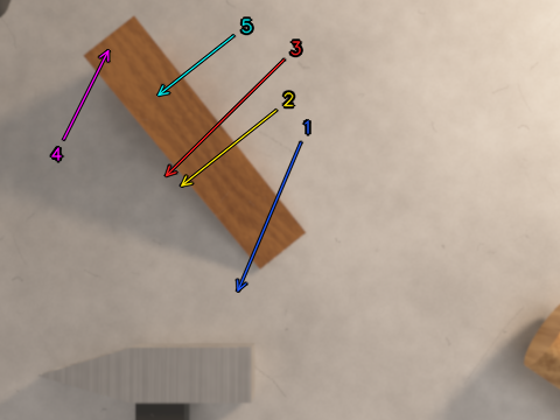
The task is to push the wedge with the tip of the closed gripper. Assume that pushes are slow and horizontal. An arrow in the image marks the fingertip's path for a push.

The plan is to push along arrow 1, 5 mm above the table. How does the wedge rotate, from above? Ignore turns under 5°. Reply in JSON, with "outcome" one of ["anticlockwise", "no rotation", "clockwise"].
{"outcome": "clockwise"}
